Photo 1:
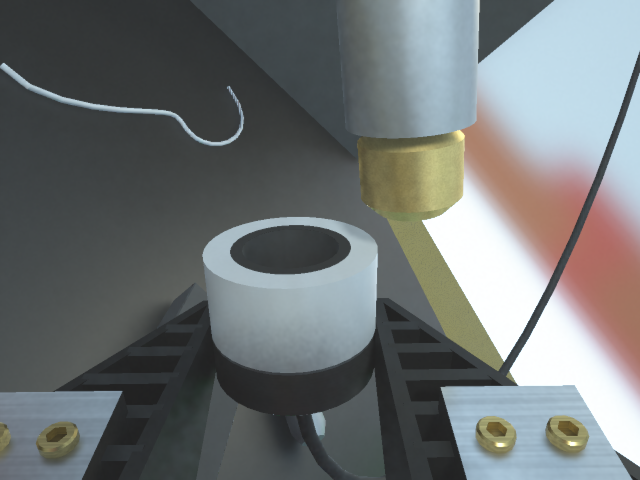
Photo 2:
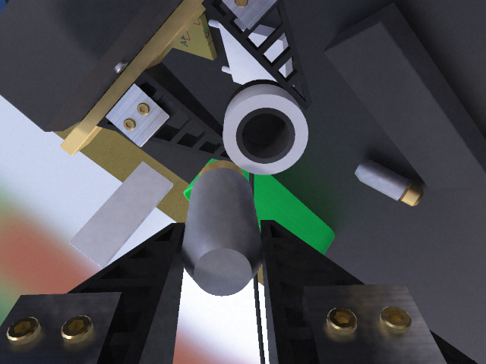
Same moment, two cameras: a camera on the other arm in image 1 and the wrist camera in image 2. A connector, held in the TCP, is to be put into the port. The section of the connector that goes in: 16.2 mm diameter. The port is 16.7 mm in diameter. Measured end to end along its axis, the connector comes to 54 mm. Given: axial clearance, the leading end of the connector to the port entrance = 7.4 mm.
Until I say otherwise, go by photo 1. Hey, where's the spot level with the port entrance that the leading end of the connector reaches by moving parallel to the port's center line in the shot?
(409, 249)

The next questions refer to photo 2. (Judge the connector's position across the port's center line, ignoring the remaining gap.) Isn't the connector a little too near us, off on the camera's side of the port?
No

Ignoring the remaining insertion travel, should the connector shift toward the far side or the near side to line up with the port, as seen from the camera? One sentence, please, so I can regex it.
It should shift toward the near side.

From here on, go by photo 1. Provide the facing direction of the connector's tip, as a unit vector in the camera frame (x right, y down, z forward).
[0.10, 0.91, 0.41]

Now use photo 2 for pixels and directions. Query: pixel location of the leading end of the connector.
(221, 179)

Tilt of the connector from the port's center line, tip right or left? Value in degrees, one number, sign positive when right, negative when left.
-3

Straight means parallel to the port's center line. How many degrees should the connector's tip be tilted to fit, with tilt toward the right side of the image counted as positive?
3°

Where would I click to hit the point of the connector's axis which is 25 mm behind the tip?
(222, 212)

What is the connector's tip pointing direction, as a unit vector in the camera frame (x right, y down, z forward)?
[-0.06, -0.38, 0.92]

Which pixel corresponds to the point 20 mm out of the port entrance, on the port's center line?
(269, 159)

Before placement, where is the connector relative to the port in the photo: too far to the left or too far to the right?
It's too far to the left.

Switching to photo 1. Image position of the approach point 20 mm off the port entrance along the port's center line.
(285, 130)

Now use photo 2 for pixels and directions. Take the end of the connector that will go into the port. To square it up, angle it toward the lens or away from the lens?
Toward the lens

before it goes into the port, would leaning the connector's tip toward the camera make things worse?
no

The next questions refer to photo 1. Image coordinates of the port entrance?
(290, 247)

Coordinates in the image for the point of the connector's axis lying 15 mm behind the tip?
(409, 115)

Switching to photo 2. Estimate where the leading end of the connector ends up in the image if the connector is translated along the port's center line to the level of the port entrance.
(222, 170)

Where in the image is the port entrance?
(265, 136)

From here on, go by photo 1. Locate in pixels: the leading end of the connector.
(411, 208)
